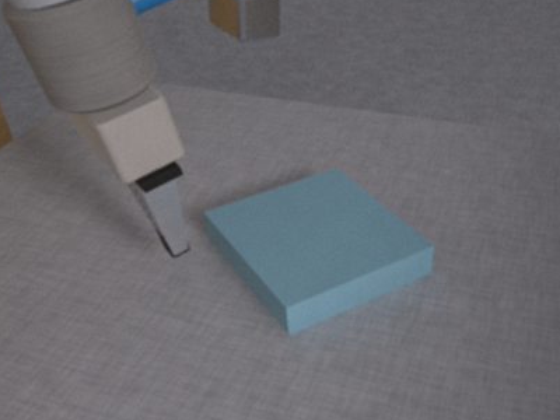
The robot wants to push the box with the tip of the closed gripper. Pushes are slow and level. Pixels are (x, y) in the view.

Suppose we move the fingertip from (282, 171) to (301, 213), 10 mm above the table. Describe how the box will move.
It slides along with almost no turn.
